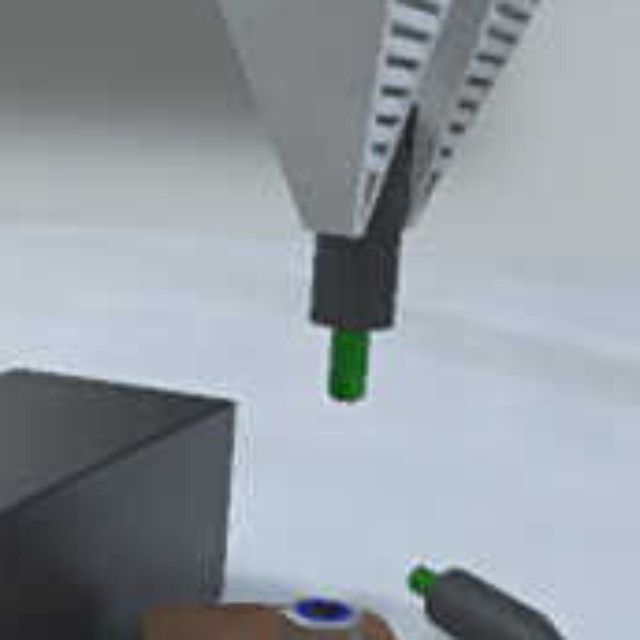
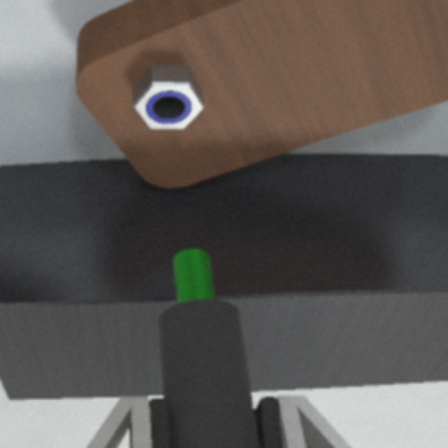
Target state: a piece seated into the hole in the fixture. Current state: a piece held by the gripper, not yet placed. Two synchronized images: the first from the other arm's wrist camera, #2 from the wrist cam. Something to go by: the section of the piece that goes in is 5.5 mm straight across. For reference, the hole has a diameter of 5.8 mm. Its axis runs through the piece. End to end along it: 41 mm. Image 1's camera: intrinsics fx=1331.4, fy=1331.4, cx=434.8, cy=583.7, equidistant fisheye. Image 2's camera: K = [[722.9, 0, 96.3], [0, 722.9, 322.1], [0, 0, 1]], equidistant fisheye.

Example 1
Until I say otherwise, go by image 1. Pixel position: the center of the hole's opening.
[323, 610]
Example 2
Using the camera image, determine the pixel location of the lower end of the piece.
[345, 399]
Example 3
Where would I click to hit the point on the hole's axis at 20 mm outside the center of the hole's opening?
[335, 481]
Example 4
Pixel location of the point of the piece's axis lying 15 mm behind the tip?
[353, 294]
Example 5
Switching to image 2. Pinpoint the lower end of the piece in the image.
[190, 255]
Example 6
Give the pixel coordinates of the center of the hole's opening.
[169, 107]
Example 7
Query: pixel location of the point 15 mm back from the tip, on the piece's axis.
[201, 345]
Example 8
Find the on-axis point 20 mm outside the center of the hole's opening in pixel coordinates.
[176, 193]
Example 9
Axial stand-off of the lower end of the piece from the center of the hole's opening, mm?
32.4 mm
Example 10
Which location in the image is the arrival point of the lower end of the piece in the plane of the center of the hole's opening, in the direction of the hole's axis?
[176, 104]
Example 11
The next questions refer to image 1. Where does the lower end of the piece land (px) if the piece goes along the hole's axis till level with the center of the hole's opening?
[325, 613]
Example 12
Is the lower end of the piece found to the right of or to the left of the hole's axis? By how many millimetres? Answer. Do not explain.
0.3 mm right
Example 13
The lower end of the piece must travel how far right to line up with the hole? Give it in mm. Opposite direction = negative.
-0.3
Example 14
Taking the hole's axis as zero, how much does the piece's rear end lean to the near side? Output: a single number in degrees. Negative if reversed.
+2
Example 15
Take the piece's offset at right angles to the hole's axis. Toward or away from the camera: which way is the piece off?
Toward the camera
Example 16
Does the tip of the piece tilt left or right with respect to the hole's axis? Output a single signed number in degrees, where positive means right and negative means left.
+2
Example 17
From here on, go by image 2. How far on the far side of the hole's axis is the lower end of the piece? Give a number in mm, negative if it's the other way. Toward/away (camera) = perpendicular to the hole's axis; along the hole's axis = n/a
-0.6
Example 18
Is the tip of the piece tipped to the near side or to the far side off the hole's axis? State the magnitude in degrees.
1 degree to the near side
